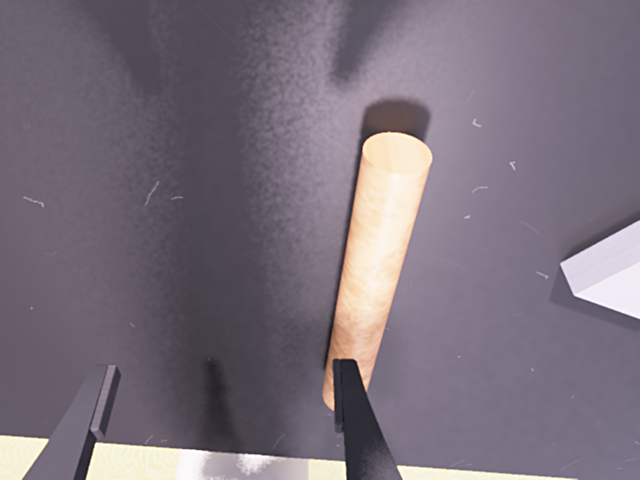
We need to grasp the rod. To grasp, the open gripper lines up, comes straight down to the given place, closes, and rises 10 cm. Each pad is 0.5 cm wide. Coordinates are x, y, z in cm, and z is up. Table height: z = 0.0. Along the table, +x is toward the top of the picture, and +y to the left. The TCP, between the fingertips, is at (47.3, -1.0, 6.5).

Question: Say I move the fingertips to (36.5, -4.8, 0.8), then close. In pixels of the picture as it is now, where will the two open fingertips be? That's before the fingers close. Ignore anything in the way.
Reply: (295, 383) and (408, 380)

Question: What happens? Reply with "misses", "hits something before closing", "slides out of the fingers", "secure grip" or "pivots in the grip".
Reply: secure grip

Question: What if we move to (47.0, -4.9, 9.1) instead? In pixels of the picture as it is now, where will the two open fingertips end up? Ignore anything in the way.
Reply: (280, 478) and (521, 472)
